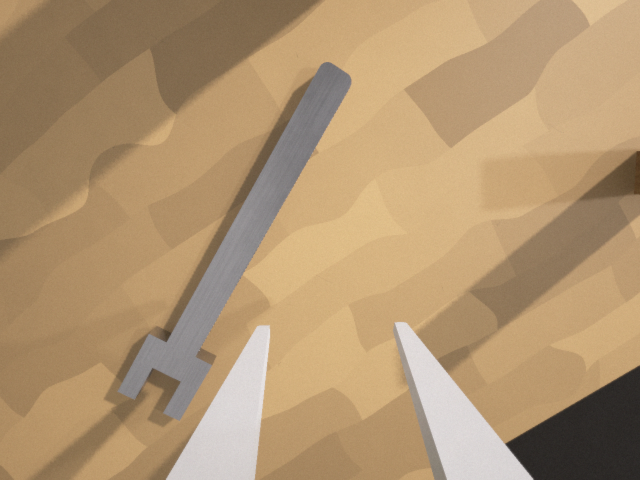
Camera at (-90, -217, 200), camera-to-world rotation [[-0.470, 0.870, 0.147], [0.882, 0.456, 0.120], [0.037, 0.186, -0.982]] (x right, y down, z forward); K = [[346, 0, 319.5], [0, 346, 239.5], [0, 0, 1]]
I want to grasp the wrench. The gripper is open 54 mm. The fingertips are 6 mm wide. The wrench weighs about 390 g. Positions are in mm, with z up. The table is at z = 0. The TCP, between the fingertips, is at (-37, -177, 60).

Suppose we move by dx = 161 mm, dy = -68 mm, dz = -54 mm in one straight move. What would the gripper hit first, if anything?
Nothing
